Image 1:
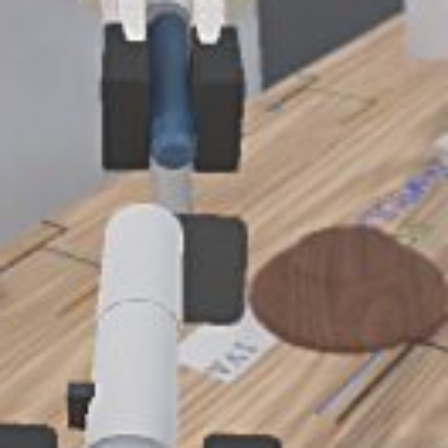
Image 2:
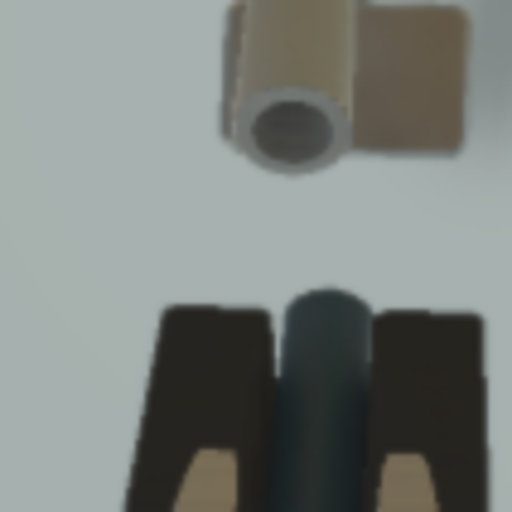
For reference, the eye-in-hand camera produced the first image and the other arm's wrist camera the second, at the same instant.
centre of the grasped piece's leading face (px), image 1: (144, 233)
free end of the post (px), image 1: (173, 155)
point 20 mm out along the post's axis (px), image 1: (176, 224)
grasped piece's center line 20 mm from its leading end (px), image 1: (139, 317)
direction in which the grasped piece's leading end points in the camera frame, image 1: [-0.03, -0.62, 0.78]
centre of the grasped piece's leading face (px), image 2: (292, 132)
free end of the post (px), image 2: (330, 307)
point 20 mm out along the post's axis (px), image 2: (342, 152)
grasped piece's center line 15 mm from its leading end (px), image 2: (298, 42)
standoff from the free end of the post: 23.4 mm
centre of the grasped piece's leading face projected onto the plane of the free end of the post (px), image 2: (271, 310)
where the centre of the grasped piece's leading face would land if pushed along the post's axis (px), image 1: (144, 152)
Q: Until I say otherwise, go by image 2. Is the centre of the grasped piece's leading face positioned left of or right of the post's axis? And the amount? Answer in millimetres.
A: left, 5.0 mm
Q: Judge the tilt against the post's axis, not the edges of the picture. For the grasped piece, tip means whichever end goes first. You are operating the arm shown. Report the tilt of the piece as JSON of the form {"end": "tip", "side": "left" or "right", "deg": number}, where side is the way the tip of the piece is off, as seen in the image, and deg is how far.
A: {"end": "tip", "side": "right", "deg": 2}
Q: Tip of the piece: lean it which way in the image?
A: Left
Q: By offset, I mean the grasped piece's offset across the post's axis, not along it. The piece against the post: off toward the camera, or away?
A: away
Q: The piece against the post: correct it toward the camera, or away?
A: toward the camera
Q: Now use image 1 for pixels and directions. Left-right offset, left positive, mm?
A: 5.0 mm
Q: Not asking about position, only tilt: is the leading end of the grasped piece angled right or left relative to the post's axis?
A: right
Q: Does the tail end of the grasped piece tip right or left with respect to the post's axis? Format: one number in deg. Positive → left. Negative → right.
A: 2
